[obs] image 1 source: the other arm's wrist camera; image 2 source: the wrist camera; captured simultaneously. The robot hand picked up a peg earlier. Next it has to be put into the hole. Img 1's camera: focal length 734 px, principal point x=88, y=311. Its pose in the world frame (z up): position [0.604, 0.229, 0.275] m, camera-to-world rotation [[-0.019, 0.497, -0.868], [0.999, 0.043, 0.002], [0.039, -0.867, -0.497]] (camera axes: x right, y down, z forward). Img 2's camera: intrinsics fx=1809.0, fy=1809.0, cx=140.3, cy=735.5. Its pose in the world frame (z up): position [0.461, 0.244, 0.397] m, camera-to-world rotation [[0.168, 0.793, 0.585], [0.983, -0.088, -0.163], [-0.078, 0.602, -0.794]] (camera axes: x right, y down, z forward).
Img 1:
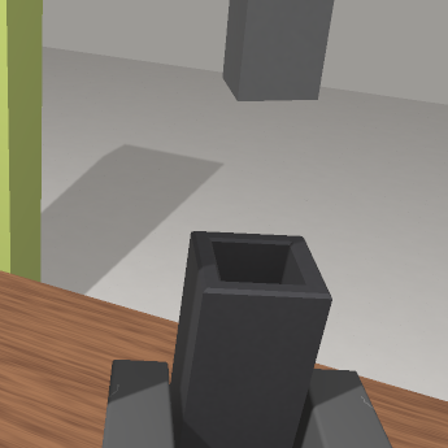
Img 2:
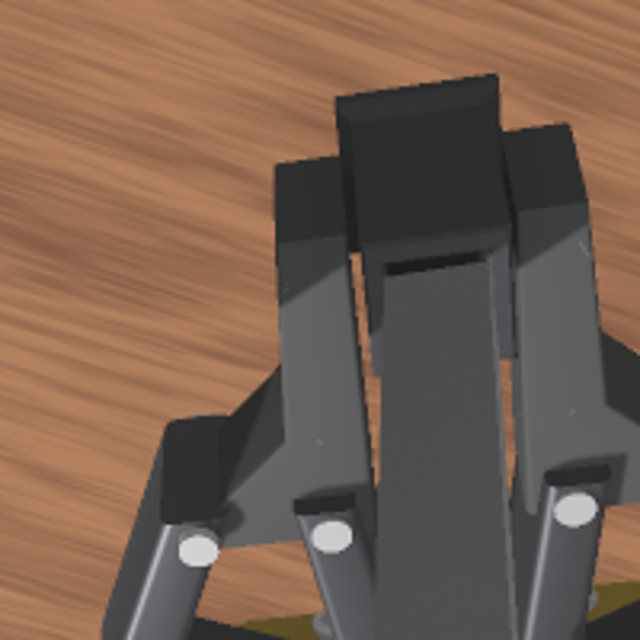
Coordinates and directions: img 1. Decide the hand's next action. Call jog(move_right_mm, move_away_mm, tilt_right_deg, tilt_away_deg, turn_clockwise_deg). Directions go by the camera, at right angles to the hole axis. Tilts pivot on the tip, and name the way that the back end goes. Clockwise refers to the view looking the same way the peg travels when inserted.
jog(2.3, -7.5, 3, 1, 3)
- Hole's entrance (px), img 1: x=257, y=260
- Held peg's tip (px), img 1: x=268, y=88
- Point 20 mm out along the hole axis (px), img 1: x=293, y=78
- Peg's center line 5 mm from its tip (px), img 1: x=274, y=39
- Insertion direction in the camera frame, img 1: [-0.04, 0.83, 0.56]
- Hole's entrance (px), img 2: x=440, y=304
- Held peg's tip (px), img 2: x=442, y=315
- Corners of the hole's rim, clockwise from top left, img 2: x=385, y=265, x=488, y=252, x=493, y=342, x=394, y=354
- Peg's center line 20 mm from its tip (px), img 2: x=445, y=449
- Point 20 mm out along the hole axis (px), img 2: x=455, y=420
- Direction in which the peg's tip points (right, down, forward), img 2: [0.11, -0.66, 0.74]
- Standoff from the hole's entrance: 17 mm
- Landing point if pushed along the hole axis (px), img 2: x=430, y=224
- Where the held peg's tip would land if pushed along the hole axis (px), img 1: x=243, y=227
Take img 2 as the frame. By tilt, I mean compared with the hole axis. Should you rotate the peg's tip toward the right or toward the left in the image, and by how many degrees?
Toward the left, 3.1°
